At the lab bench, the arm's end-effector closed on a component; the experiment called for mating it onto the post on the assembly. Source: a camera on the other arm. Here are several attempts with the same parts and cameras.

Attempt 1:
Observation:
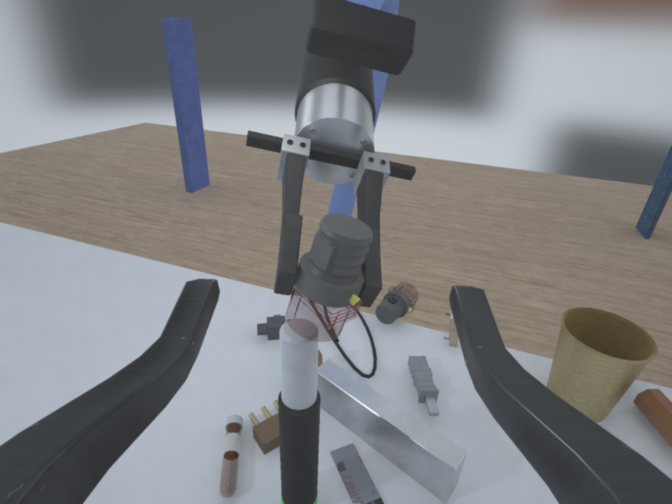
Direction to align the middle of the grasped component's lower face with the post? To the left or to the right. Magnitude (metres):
0.0080 m left
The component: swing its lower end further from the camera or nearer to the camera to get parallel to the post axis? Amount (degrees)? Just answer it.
2° nearer
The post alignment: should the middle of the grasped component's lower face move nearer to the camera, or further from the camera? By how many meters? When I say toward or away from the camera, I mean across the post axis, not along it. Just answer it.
0.0006 m nearer
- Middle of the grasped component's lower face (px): x=313, y=321
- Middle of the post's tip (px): x=299, y=328
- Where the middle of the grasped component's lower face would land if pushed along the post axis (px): x=313, y=327

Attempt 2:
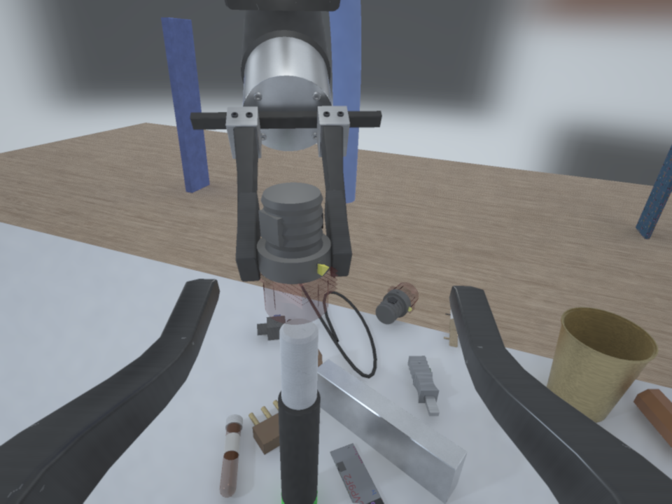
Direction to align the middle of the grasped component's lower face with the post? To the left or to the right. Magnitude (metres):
0.0011 m right
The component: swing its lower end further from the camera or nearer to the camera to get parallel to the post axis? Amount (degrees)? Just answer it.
2° nearer
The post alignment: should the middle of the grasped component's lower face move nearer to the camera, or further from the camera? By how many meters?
0.0072 m further
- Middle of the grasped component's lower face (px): x=296, y=304
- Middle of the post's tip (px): x=299, y=328
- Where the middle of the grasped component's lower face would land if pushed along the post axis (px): x=297, y=337

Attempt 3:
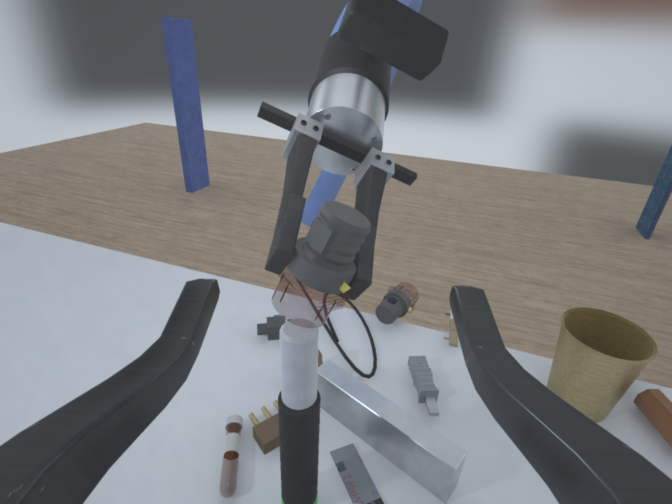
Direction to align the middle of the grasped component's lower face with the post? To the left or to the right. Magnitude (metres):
0.0001 m left
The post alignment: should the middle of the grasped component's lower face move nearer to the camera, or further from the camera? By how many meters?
0.0036 m nearer
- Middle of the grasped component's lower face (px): x=299, y=307
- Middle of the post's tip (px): x=299, y=328
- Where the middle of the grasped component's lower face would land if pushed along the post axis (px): x=299, y=324

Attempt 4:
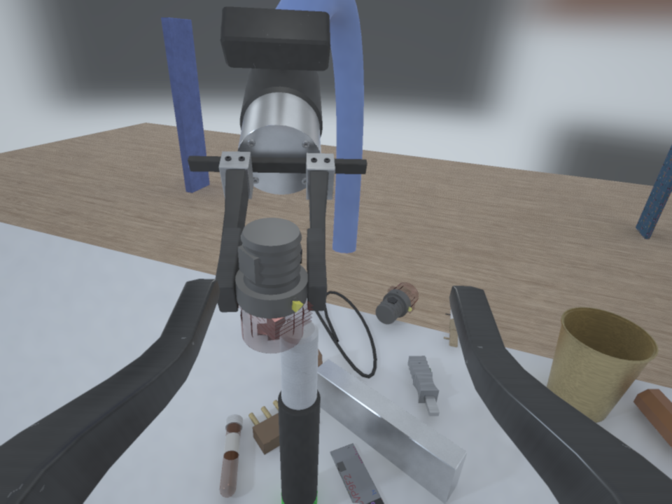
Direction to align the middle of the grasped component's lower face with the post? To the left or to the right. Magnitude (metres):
0.0138 m right
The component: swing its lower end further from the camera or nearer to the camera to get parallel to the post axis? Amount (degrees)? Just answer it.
5° nearer
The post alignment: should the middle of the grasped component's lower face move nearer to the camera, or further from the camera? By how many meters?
0.0068 m further
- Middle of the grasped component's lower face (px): x=272, y=330
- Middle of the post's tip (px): x=299, y=328
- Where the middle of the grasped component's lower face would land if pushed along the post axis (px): x=273, y=337

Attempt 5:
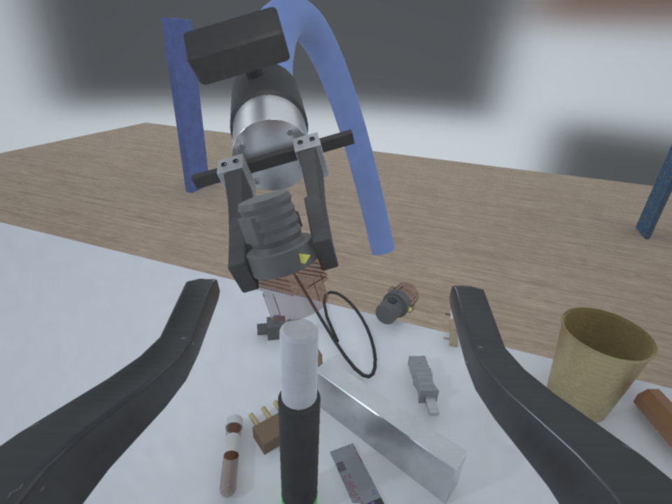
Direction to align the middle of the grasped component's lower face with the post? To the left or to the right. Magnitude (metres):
0.0002 m left
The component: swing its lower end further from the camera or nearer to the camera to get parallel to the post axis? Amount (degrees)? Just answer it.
11° further
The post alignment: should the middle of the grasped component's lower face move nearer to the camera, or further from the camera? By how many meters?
0.0002 m further
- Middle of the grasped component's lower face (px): x=299, y=305
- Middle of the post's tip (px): x=299, y=328
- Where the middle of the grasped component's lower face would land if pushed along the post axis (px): x=299, y=328

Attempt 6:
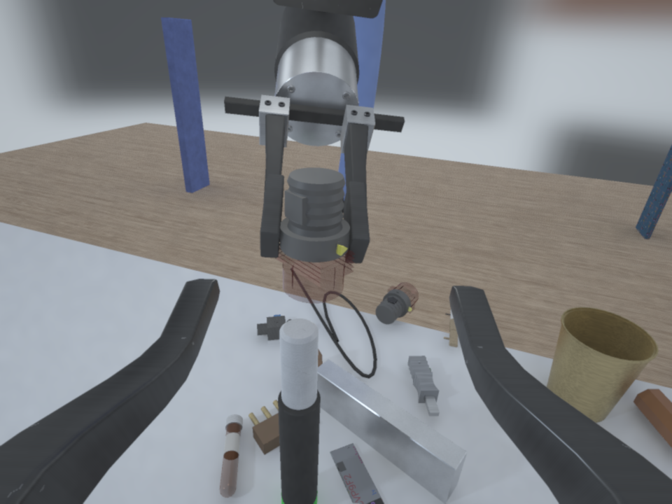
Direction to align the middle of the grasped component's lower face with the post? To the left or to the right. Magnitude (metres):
0.0073 m left
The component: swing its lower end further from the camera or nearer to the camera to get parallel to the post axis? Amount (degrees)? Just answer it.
0°
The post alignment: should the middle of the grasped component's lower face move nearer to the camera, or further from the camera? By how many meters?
0.0037 m nearer
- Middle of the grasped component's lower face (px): x=313, y=285
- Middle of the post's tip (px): x=299, y=328
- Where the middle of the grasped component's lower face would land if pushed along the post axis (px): x=312, y=323

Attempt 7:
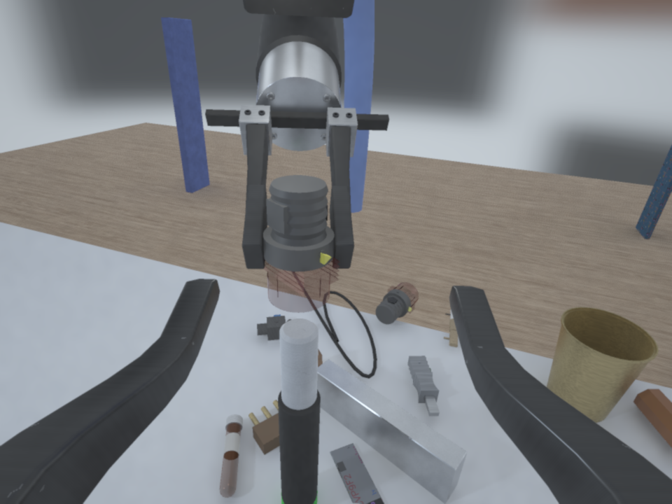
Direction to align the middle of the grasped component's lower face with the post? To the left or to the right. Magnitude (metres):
0.0000 m
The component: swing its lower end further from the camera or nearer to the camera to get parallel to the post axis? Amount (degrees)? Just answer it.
0°
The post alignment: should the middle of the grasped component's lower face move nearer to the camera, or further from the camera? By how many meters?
0.0000 m
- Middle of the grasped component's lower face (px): x=299, y=294
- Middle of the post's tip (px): x=299, y=328
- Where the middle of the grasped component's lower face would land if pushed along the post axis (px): x=299, y=328

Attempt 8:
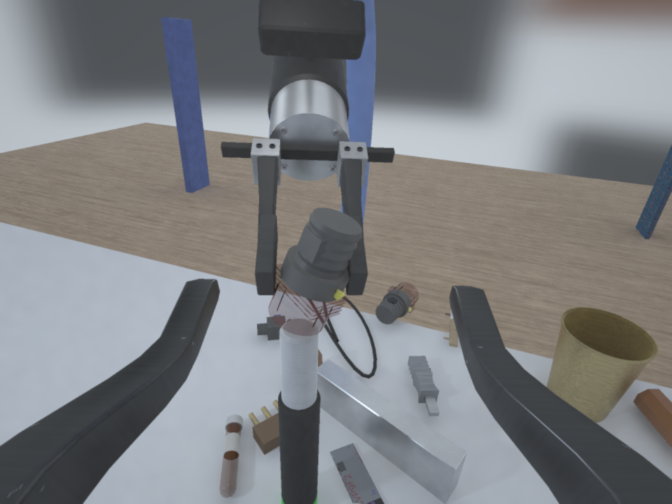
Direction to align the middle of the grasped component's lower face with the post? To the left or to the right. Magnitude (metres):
0.0013 m right
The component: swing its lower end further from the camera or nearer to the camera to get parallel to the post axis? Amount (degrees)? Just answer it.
2° nearer
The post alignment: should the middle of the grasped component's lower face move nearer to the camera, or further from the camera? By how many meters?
0.0016 m nearer
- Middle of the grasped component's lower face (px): x=296, y=315
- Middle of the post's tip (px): x=299, y=328
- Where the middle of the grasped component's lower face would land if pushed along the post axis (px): x=296, y=326
